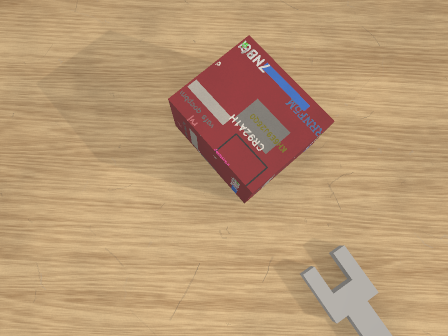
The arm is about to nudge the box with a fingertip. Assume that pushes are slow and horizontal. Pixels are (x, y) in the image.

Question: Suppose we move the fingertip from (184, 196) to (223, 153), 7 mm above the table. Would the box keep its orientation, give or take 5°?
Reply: Yes
